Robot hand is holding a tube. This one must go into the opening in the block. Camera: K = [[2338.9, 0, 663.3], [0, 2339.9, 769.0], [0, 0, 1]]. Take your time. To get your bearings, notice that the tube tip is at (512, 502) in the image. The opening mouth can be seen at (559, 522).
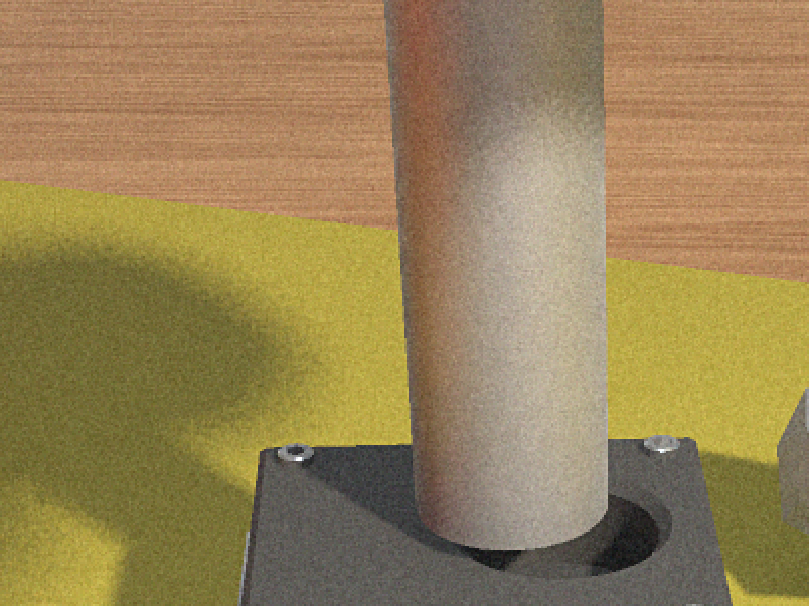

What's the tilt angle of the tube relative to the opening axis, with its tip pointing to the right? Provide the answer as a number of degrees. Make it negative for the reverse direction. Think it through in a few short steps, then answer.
Tip at (512, 502)
50 mm back along its center line: (498, 138)
If it were straight, that would be at (503, 138)
The difference has a component of 4.8 px to the left
At about 8.21 px/mm, that's 4.8 / 8.21 = 0.6 mm
Its back end leans asin(0.6 / 50) = 1° that way, so its tip points to the right
=> +1

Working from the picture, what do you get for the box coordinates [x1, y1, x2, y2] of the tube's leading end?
[416, 458, 608, 549]

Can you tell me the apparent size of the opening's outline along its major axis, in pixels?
199

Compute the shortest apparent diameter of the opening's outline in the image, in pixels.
95

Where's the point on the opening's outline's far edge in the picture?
(558, 477)

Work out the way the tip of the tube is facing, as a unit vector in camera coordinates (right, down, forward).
[0.00, 0.82, 0.57]

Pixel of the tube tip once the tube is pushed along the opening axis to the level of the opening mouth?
(512, 523)

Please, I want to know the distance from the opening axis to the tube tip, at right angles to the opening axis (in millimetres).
6.4
